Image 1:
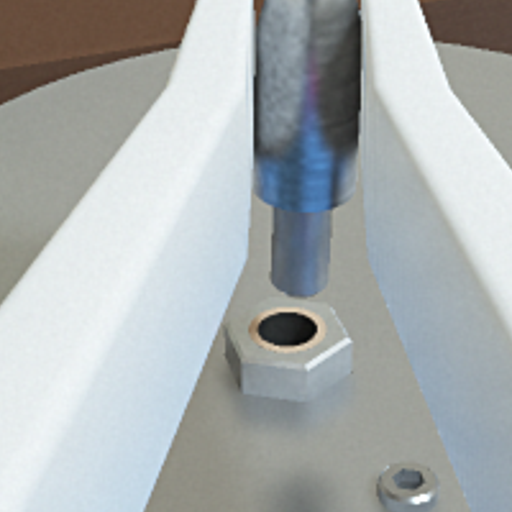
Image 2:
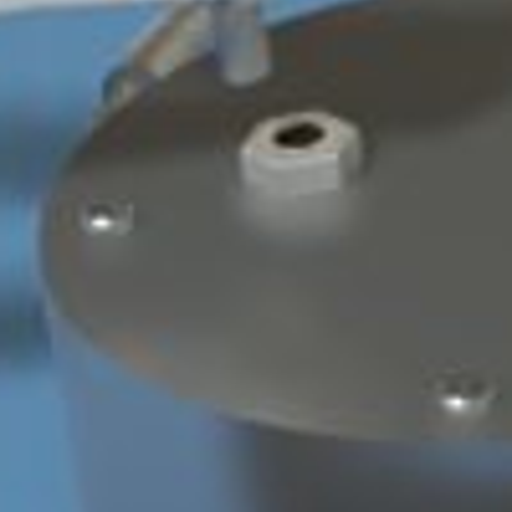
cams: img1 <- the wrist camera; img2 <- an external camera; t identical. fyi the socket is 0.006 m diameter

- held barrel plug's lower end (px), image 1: (299, 286)
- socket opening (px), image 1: (287, 329)
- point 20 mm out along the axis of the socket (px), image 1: (286, 151)
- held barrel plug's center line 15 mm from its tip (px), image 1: (305, 146)
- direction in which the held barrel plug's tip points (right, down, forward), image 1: [-0.04, 0.92, 0.38]
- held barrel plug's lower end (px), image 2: (246, 76)
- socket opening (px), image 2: (299, 136)
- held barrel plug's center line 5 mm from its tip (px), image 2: (241, 35)
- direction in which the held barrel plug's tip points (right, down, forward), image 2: [0.08, 0.87, 0.48]
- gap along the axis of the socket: 8.0 mm
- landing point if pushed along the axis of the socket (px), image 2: (254, 143)
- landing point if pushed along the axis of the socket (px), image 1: (299, 357)
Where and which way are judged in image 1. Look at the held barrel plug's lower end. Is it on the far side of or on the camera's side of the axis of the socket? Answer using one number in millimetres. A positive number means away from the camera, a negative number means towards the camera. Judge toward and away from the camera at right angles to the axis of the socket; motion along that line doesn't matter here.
-4.7
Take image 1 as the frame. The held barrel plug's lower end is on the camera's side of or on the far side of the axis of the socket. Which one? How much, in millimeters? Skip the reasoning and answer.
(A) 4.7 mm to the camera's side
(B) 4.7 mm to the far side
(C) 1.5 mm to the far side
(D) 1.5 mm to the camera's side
A
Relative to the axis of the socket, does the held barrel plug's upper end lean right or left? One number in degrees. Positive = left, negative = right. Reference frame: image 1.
-2.1
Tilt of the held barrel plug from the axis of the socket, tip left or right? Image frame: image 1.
left
